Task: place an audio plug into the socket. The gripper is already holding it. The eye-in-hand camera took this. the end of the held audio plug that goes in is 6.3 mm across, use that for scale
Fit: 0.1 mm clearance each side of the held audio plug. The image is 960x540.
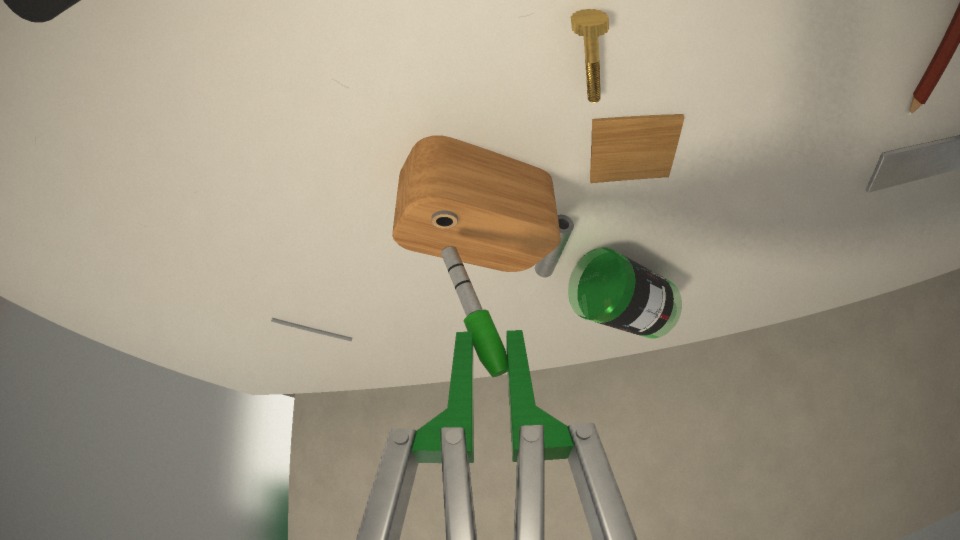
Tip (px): [447, 249]
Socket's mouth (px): [444, 221]
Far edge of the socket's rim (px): [444, 226]
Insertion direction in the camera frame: [-0.03, -0.89, 0.45]
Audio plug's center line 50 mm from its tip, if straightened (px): [446, 377]
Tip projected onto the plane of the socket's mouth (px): [448, 230]
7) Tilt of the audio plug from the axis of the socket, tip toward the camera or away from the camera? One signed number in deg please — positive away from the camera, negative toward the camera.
3
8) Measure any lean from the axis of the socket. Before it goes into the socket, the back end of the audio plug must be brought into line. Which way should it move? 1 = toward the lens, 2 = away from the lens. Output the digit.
2
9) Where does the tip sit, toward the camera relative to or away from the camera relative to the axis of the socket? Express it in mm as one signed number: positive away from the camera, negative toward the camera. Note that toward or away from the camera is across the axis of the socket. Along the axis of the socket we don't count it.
6.4
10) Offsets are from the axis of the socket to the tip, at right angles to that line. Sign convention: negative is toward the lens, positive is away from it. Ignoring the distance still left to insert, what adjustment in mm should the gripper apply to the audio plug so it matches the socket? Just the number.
-6.4
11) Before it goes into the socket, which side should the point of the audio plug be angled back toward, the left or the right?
It should be angled back toward the right.
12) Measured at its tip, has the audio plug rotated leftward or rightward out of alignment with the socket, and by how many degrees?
Leftward, 20°
